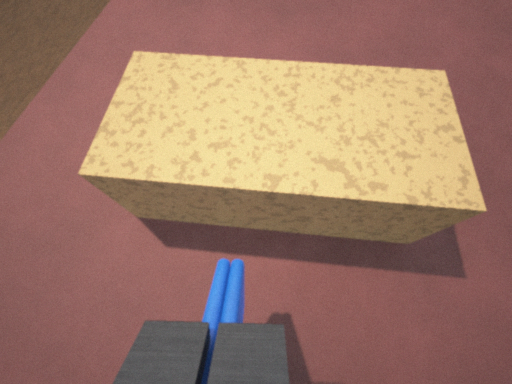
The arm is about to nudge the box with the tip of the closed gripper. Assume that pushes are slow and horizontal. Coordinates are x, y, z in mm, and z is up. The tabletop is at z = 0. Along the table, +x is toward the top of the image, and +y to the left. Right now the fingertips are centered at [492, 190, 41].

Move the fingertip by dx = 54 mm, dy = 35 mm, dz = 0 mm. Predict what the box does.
It slides, and turns clockwise by about 15° (seen from above).

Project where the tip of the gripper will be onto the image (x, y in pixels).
[159, 156]
